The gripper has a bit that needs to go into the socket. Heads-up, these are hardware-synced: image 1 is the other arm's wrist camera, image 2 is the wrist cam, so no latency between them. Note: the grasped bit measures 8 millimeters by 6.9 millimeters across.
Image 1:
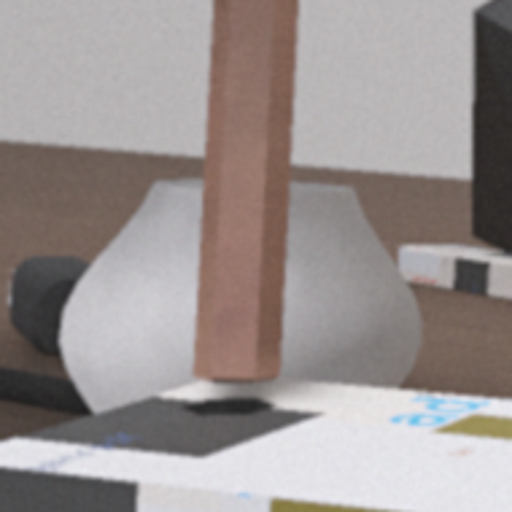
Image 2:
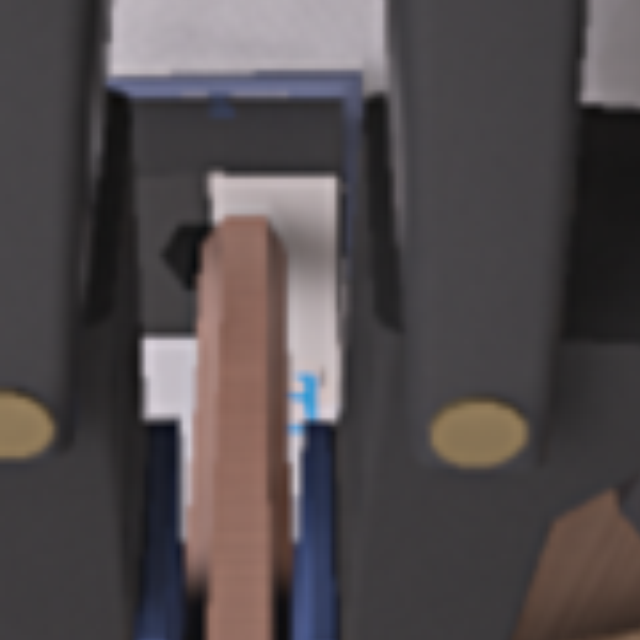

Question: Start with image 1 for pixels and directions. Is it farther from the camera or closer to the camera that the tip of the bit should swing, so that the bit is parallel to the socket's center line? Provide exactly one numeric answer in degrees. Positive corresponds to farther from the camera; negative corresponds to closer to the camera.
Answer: 5

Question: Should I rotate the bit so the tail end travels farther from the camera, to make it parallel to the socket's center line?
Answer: no

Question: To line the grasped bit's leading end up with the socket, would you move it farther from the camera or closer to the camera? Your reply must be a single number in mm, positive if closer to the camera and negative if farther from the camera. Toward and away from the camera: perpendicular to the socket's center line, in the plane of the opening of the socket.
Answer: 4.6

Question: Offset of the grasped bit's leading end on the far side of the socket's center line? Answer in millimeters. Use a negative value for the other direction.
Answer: 4.6

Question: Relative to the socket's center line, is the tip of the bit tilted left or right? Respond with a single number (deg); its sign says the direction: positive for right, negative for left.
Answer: -1

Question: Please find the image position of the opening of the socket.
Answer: (229, 406)

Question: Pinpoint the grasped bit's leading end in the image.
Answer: (236, 380)

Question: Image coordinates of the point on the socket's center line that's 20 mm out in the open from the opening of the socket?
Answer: (236, 188)

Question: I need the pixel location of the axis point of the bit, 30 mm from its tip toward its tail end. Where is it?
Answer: (253, 60)

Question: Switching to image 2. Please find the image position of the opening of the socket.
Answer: (204, 256)

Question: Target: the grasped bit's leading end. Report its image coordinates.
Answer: (244, 245)

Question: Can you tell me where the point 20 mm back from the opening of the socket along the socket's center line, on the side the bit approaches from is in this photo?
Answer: (179, 368)

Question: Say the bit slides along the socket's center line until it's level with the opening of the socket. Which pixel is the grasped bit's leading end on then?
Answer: (246, 238)

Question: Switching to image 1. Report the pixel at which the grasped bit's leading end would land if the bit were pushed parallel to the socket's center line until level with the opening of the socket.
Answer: (235, 396)
